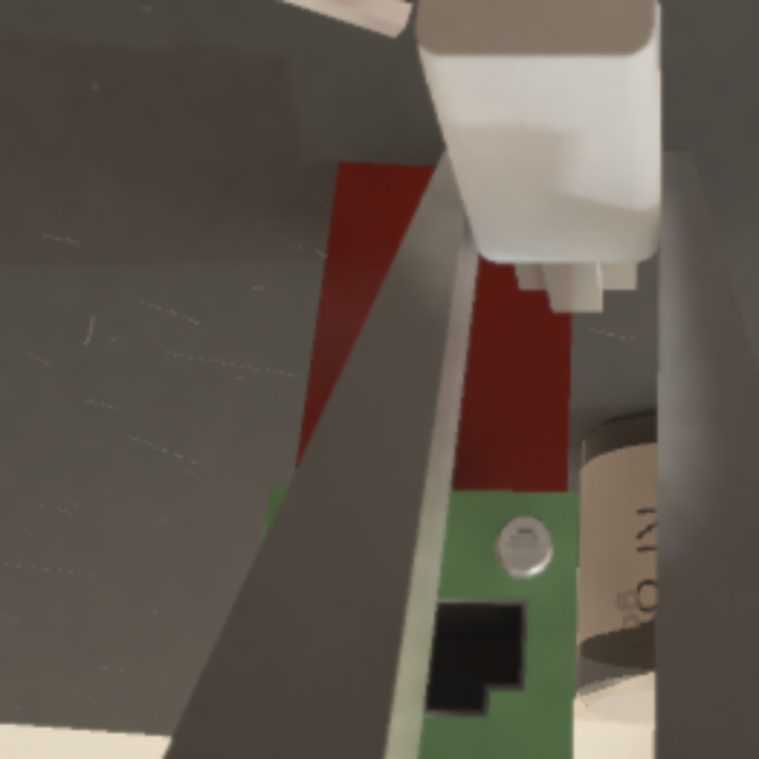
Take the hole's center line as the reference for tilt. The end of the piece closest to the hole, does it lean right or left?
It leans right.
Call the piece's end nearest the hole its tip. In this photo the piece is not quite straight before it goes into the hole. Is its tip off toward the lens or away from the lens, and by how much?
Away from the lens, 5°
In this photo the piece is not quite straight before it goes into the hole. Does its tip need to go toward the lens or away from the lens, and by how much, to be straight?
Toward the lens, 5°
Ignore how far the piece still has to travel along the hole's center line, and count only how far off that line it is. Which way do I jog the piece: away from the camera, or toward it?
toward
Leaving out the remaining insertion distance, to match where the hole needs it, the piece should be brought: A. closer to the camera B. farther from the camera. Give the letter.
A
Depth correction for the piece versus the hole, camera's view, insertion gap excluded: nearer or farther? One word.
nearer
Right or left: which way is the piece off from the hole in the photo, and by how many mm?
Right, 5.5 mm
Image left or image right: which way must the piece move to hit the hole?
Image left
